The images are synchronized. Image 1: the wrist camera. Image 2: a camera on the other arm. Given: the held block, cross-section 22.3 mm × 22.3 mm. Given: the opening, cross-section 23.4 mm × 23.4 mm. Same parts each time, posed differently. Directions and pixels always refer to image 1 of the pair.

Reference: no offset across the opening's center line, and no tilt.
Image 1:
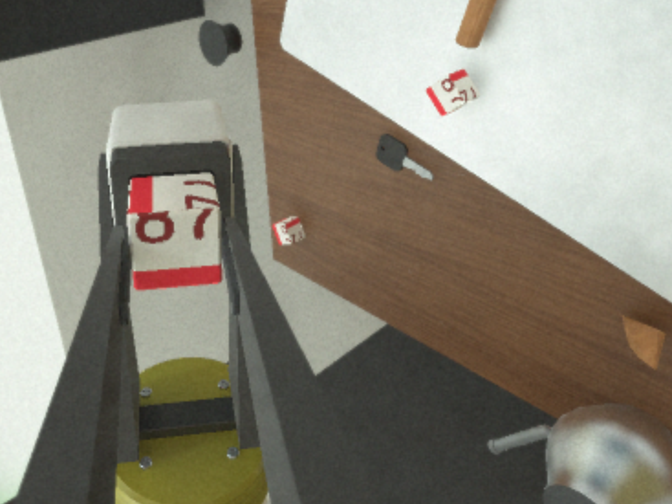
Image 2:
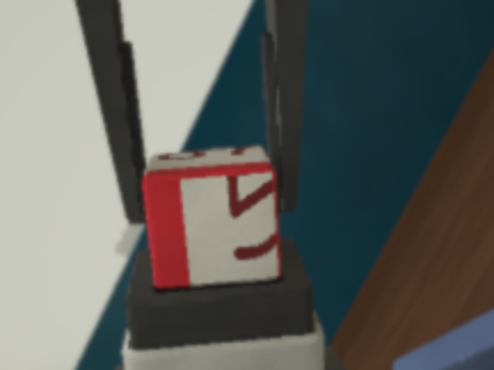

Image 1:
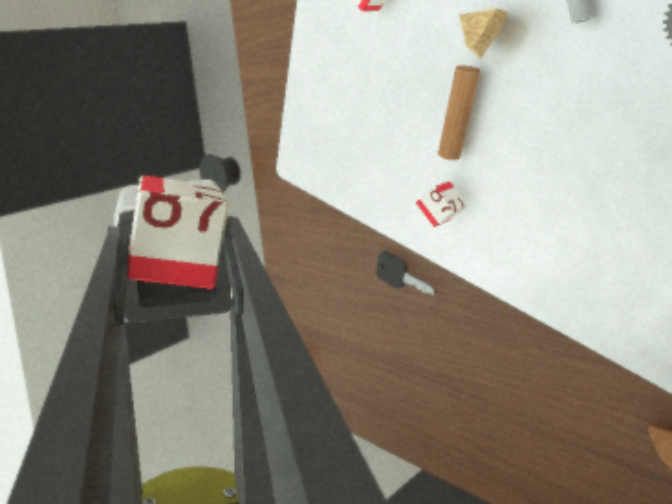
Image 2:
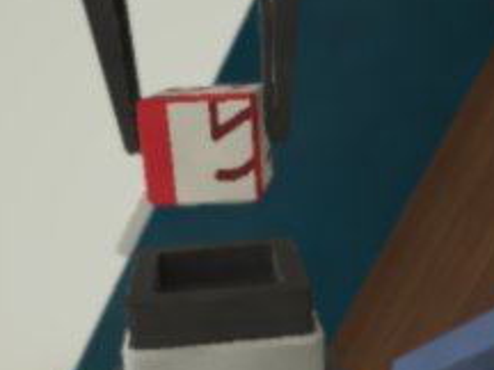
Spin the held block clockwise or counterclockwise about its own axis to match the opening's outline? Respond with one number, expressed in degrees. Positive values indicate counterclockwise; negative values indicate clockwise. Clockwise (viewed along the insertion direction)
+13
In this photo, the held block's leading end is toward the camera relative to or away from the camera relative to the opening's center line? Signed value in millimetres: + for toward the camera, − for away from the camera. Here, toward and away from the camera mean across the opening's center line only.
+18
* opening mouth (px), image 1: (175, 267)
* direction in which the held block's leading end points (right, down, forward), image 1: [-0.12, -0.15, 0.98]
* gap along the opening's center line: 11 mm

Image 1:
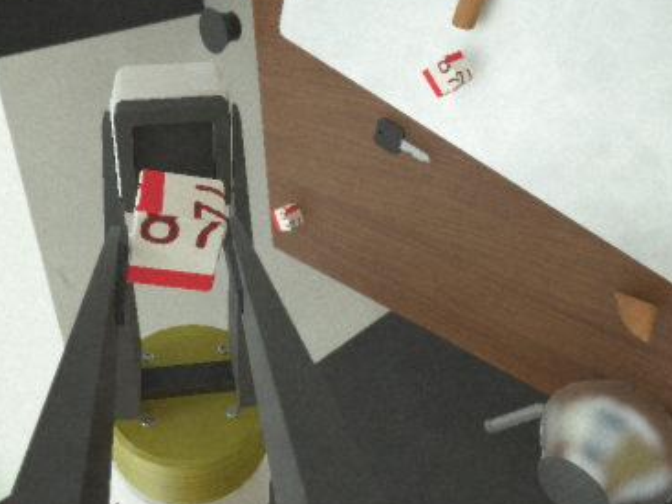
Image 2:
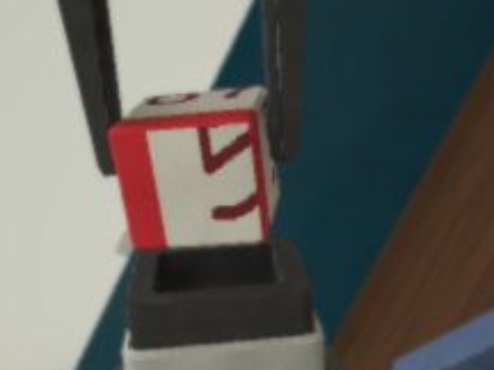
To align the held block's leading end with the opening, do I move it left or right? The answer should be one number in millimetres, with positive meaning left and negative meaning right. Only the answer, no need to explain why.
-1
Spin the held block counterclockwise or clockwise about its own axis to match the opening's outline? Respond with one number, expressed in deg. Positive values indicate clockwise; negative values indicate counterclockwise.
-12
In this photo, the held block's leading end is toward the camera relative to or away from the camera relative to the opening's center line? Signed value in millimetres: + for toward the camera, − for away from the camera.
-9
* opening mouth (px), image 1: (175, 161)
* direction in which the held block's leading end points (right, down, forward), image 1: [-0.05, -0.49, 0.87]
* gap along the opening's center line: 11 mm

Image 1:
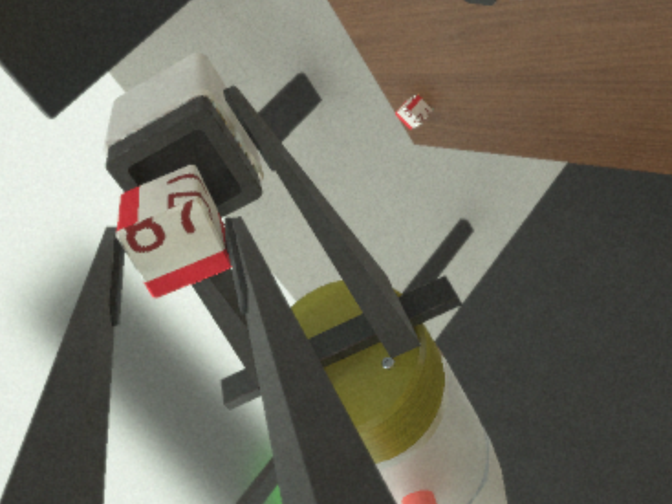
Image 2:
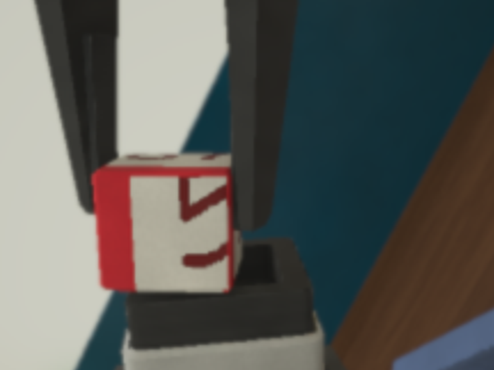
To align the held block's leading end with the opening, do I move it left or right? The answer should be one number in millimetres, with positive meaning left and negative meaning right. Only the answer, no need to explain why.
-4
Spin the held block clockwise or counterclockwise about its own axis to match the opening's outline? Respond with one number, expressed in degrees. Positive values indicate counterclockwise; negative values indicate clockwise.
+8
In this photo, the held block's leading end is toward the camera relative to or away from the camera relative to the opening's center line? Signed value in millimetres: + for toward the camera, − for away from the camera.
-9
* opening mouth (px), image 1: (185, 180)
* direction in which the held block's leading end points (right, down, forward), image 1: [-0.11, -0.40, 0.91]
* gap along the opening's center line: 1 mm
